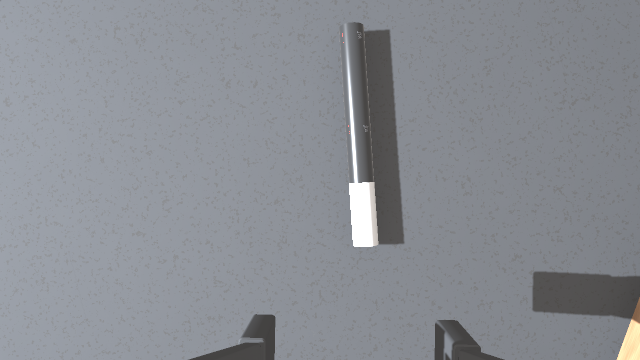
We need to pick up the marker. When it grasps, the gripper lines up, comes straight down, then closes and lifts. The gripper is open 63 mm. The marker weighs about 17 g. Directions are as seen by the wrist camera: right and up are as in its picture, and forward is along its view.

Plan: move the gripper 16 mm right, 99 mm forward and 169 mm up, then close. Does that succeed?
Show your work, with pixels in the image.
Open fingertips: (316, 20) and (414, 20)
Their height above the table: 6 mm
Way in: clear.
The fingers overlap it by 10 mm from their tips.
Width at the pads: 15 mm
Once gripped, the pads press on it head-on.
Weight: about 17 g
Center of mass: (358, 136), 69 mm horizontally from the middle of where it's gripped
The pads can hold that.
Answer: Yes.

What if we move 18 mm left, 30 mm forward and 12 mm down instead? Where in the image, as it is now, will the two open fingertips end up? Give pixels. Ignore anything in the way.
(243, 343) and (377, 347)

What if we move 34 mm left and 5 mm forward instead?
(192, 339) and (346, 344)

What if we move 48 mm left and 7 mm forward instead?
(161, 337) and (311, 342)

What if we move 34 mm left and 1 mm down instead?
(190, 347) and (348, 353)
